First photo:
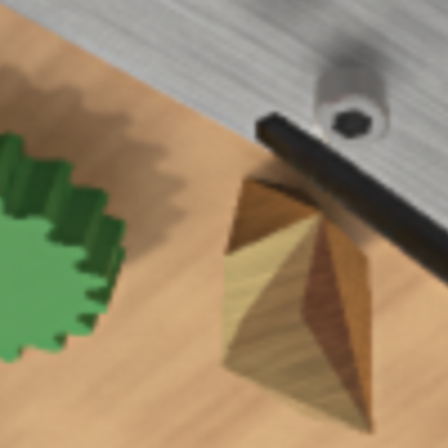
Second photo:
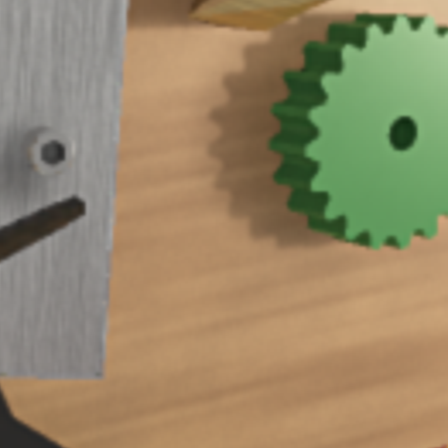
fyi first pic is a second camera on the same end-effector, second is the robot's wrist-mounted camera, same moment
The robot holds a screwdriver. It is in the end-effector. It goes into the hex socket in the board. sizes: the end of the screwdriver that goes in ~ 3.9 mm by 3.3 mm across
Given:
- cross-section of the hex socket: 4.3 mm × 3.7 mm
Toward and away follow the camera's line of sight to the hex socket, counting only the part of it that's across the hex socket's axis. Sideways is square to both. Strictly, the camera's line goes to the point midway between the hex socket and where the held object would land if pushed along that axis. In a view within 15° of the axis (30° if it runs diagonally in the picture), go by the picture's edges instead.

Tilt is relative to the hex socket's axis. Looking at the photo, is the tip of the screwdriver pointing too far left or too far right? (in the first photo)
It's pointing too far left.
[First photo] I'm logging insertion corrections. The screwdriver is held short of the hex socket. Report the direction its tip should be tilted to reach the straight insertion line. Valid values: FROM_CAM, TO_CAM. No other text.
TO_CAM
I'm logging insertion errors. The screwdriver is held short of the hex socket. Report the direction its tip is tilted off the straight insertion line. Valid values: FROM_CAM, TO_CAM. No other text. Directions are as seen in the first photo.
FROM_CAM
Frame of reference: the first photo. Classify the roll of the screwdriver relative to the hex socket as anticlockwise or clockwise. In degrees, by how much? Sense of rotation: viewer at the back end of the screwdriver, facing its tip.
Hard to tell from this view: somewhere between 4 deg clockwise and 28 deg anticlockwise. I'd look again from closer, or from another side.
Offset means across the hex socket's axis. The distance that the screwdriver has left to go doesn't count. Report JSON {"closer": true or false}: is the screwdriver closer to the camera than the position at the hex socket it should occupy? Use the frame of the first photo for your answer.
{"closer": true}
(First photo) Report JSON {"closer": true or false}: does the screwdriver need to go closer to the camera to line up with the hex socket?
{"closer": false}
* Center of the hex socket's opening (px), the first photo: (352, 124)
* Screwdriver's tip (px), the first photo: (272, 129)
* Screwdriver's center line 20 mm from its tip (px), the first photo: (347, 184)
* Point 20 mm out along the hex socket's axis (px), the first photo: (356, 248)
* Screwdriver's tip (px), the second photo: (74, 207)
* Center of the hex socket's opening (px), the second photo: (53, 153)
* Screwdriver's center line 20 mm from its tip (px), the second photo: (42, 223)
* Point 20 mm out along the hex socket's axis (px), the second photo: (92, 172)
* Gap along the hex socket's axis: 0.5 cm
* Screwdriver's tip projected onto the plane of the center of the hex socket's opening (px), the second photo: (65, 202)
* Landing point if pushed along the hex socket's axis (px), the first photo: (272, 101)
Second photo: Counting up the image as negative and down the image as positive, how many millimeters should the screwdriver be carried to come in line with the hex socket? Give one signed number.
-6 mm
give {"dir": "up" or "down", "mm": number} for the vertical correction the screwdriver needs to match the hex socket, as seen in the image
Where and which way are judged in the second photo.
{"dir": "up", "mm": 6}
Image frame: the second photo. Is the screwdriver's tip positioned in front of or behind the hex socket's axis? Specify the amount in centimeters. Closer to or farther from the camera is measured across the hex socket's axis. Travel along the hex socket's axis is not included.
0.6 cm behind
